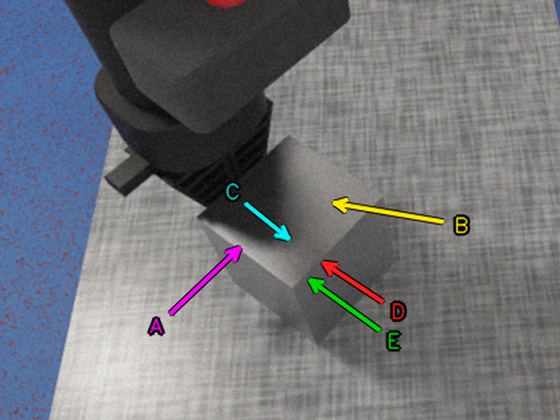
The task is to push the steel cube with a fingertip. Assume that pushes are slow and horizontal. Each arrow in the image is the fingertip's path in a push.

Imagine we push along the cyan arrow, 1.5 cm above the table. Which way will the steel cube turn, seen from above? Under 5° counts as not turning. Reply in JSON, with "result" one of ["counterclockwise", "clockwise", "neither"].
{"result": "neither"}
